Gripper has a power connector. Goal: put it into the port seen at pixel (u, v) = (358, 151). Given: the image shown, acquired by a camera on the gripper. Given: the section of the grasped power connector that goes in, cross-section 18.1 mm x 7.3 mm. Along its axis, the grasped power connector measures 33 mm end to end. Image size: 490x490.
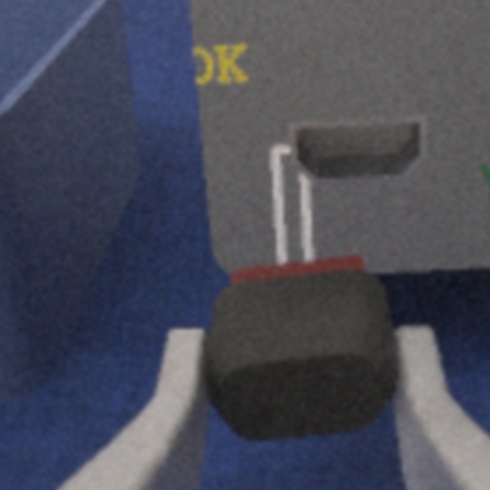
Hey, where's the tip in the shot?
(300, 285)
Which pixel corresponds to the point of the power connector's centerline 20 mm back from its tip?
(301, 348)
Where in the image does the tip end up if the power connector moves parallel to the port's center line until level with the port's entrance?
(300, 224)
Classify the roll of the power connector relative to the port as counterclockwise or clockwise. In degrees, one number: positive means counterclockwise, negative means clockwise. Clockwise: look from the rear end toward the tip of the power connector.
4
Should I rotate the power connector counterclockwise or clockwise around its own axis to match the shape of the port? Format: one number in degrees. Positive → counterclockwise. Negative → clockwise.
-4
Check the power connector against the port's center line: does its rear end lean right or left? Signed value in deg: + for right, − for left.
0
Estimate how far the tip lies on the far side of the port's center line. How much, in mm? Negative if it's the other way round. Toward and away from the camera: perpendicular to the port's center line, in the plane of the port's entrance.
11
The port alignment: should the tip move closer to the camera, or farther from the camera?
Closer
